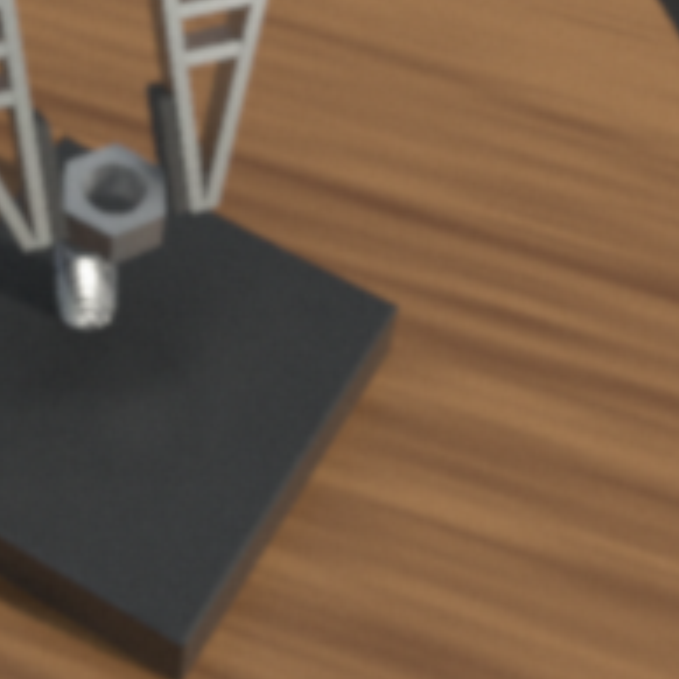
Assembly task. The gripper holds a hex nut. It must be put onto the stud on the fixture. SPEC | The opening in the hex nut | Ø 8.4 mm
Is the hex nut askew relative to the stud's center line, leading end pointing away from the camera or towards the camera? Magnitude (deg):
Towards, 1.0°
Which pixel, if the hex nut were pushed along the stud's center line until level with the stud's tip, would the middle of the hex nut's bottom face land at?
(111, 227)
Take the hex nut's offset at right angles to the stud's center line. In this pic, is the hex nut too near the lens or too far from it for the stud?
Too far
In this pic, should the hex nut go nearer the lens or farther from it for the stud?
Nearer
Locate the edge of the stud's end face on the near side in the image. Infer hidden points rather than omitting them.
(86, 259)
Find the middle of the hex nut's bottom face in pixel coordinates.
(111, 219)
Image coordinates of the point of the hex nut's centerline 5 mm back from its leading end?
(113, 197)
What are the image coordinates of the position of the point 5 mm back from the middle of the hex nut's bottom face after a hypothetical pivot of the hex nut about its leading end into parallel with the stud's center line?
(112, 197)
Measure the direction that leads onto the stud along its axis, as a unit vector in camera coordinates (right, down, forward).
[0.01, 0.65, 0.76]
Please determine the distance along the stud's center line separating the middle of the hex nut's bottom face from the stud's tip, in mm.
2 mm
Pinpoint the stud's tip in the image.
(87, 234)
